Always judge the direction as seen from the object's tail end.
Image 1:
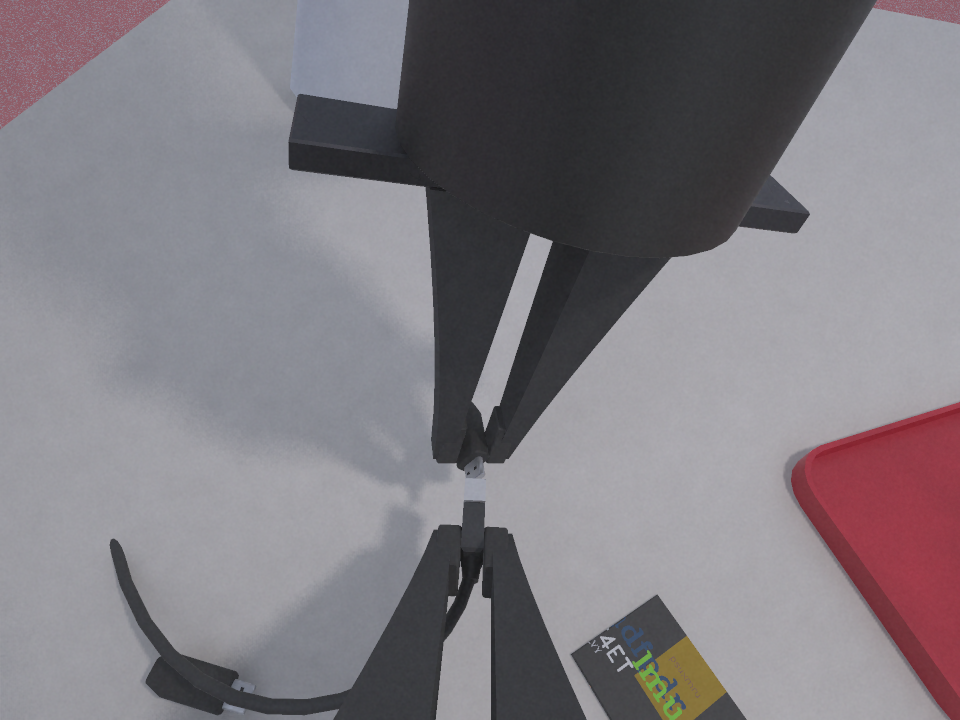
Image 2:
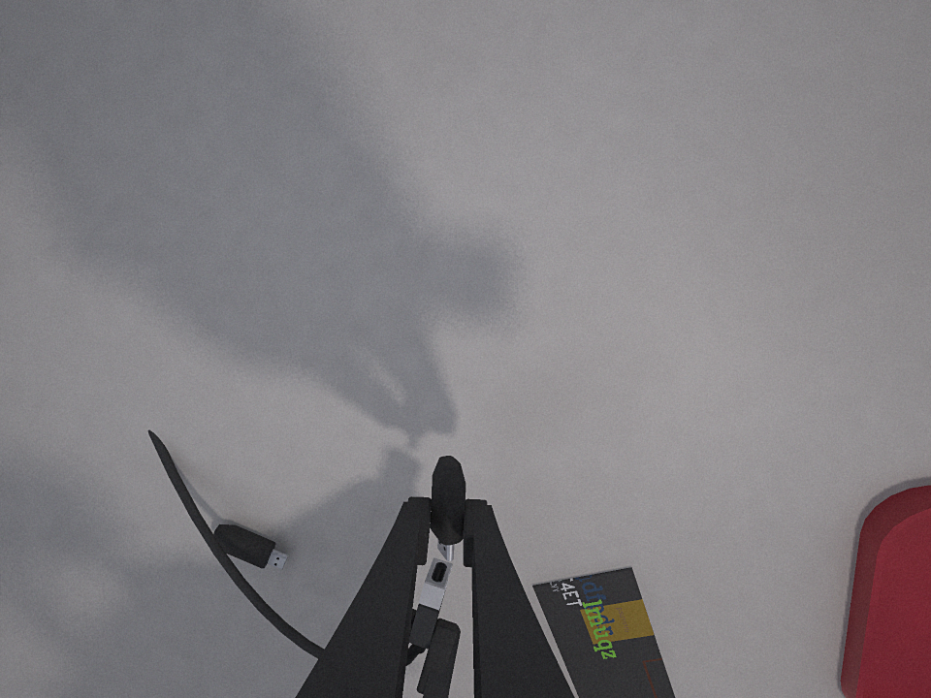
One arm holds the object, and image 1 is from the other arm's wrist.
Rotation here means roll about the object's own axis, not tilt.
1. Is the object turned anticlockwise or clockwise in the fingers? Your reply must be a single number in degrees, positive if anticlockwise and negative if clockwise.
28
